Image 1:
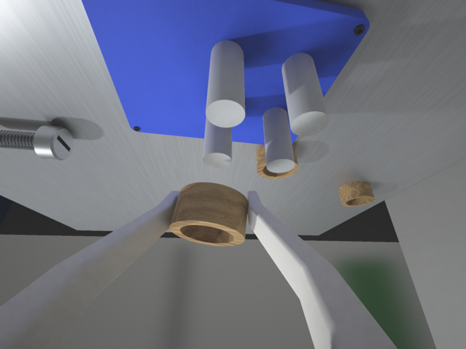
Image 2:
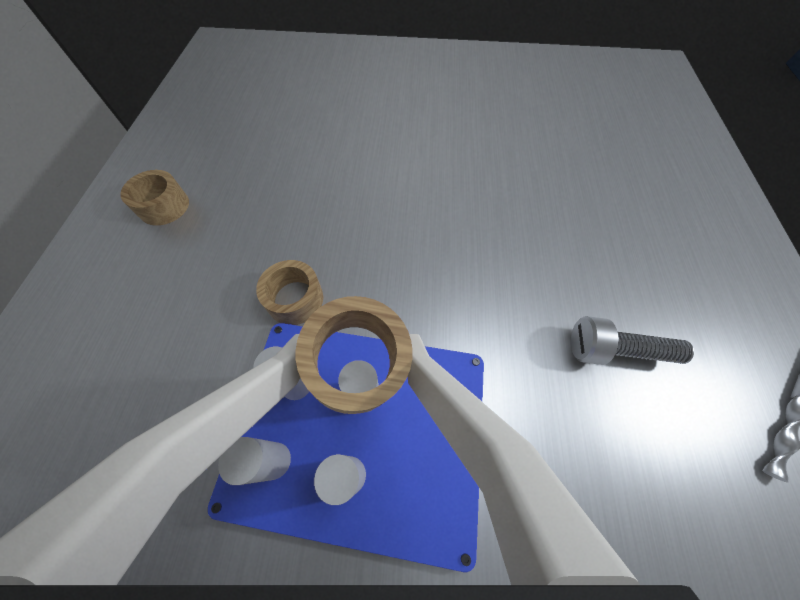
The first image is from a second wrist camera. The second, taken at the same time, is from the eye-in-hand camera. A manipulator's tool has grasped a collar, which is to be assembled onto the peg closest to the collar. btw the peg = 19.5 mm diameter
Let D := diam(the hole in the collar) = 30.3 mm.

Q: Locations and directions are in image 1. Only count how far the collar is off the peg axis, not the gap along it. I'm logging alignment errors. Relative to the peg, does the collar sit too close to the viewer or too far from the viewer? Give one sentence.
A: It sits too far from the viewer.

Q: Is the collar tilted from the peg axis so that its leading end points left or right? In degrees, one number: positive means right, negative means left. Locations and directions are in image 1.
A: 8

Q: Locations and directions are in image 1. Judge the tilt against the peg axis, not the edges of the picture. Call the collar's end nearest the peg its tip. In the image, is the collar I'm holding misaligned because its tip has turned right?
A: Yes

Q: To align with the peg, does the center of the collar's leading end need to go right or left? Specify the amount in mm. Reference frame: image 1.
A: Right, 0.6 mm

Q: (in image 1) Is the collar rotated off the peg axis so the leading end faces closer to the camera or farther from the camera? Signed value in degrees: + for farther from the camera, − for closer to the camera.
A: 4
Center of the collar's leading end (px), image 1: (214, 199)
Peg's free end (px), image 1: (217, 160)
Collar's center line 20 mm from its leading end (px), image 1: (207, 231)
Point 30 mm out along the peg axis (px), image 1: (215, 203)
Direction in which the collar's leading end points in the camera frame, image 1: [0.13, -0.82, 0.55]
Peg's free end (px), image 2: (357, 379)
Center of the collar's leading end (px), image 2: (354, 361)
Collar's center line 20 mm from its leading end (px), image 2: (355, 351)
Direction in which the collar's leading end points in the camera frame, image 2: [-0.13, 0.36, 0.92]
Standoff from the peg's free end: 27.3 mm
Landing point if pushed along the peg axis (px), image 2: (359, 377)
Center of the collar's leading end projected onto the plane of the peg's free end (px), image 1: (216, 161)
